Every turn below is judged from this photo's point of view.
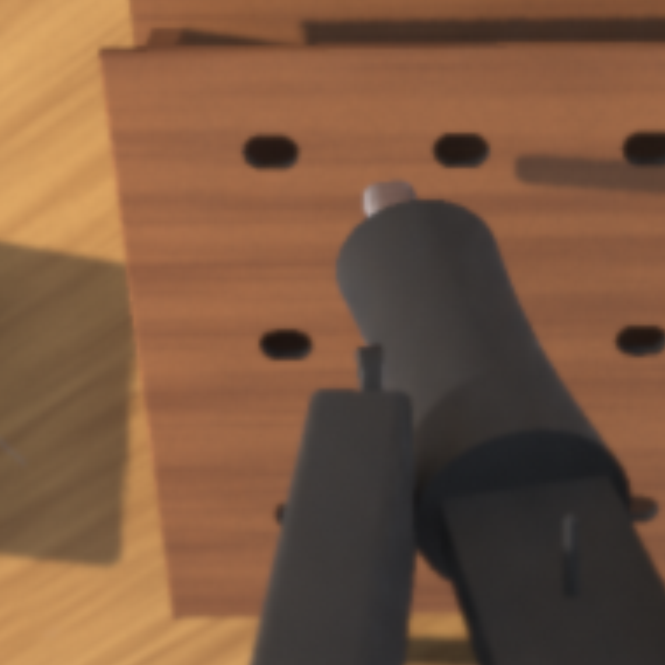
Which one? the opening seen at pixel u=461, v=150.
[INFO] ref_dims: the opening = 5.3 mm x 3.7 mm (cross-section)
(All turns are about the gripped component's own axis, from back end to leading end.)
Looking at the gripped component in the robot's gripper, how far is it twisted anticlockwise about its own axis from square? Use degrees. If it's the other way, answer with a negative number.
+1.0
